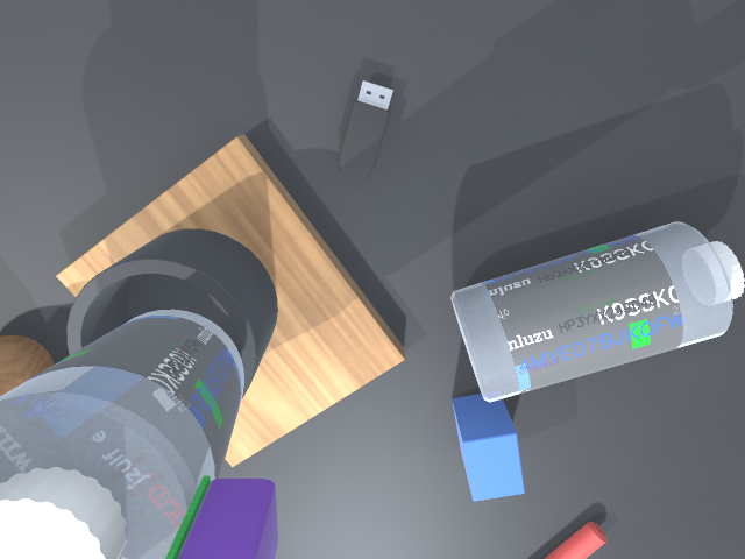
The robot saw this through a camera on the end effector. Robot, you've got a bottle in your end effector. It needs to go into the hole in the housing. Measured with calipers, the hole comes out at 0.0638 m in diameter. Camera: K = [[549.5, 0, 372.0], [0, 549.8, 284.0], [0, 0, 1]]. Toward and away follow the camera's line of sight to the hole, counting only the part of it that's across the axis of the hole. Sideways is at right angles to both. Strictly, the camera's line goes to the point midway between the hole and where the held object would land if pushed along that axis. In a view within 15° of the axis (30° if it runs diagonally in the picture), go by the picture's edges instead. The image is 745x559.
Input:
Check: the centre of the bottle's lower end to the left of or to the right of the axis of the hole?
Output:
Right

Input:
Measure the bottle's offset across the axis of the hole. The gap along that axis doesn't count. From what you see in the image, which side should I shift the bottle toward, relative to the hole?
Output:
The left

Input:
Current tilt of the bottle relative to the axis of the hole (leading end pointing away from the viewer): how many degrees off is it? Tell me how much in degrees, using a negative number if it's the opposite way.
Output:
15

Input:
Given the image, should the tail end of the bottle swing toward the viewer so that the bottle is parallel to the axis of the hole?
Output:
No

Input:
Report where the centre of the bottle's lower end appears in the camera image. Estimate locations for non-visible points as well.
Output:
(172, 379)

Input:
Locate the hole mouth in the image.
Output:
(161, 349)

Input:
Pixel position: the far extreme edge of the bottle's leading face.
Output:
(130, 430)

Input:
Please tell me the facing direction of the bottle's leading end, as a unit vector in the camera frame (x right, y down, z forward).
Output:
[-0.15, -0.10, 0.98]

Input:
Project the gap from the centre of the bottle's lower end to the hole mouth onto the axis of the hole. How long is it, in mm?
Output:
11.7 mm

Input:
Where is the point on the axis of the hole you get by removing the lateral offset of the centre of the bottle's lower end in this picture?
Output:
(150, 363)

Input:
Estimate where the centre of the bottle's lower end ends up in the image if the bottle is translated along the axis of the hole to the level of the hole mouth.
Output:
(182, 365)
